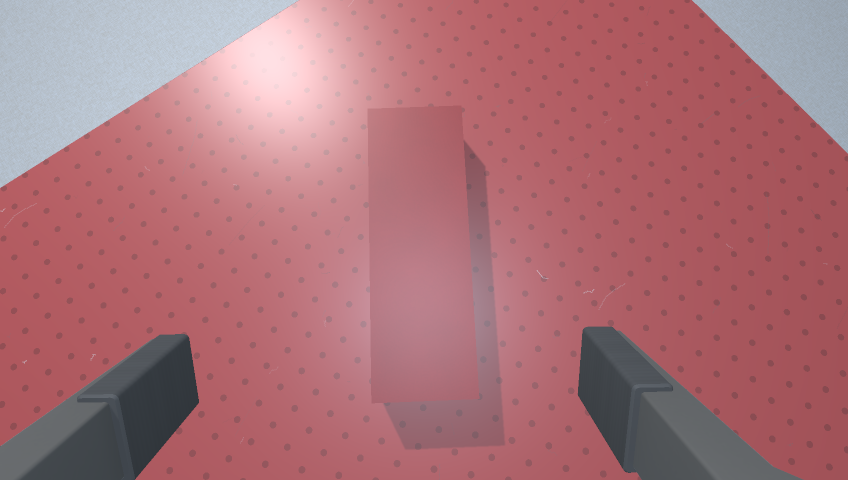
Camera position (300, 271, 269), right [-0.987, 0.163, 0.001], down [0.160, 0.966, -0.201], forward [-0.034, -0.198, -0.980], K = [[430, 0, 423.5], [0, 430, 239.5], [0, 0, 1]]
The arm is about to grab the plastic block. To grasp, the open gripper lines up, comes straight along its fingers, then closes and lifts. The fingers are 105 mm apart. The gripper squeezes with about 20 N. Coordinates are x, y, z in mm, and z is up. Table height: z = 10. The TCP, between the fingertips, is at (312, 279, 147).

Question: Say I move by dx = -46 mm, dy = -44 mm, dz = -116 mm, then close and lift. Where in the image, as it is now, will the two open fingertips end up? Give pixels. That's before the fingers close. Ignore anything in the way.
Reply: (380, 256) and (567, 252)

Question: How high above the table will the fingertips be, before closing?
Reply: 21 mm

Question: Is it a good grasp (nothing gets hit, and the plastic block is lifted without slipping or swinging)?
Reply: No

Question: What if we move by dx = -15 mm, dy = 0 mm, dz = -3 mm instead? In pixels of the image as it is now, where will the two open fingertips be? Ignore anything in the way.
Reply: (254, 359) and (628, 352)

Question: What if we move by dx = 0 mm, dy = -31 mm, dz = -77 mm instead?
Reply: (277, 285) and (504, 281)

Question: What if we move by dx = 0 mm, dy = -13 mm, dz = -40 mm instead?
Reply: (249, 322) and (532, 317)

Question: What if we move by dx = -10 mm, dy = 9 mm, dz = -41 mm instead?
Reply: (282, 380) and (570, 375)

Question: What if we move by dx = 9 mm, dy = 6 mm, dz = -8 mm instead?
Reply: (179, 395) and (544, 388)

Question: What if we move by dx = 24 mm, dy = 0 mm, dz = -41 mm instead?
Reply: (188, 370) and (476, 364)

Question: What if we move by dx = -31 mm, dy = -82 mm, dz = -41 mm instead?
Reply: (312, 140) and (570, 136)

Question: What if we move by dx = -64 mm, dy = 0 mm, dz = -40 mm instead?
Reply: (426, 329) and (710, 324)
